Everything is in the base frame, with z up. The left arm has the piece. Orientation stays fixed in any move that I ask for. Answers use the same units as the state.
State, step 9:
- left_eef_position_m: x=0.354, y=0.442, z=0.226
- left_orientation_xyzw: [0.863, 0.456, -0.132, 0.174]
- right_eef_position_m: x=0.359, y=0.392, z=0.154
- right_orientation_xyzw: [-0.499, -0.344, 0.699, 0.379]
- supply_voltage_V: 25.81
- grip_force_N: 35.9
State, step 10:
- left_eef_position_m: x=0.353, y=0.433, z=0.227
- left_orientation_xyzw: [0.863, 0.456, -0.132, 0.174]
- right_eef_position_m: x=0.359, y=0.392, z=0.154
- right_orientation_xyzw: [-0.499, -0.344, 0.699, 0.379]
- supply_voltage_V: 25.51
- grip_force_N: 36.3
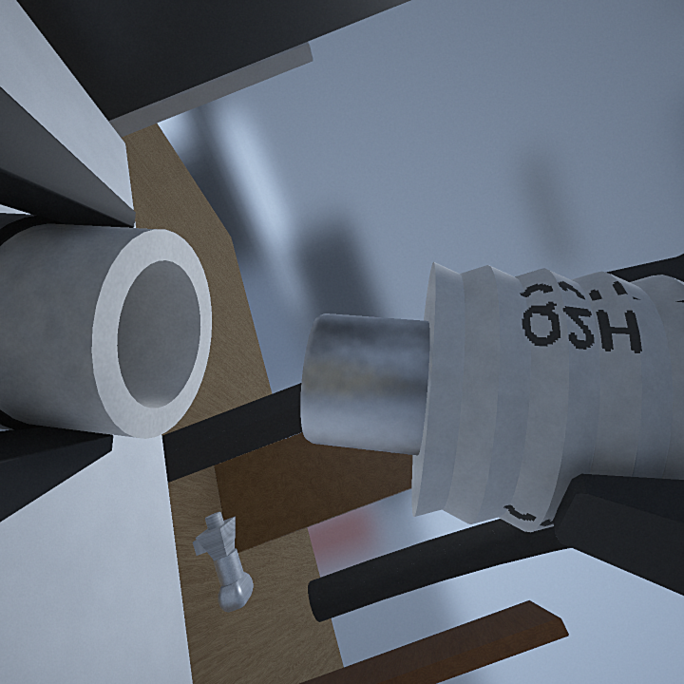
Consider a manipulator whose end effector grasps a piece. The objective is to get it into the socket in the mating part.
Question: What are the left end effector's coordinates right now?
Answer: x=0.353, y=0.433, z=0.227
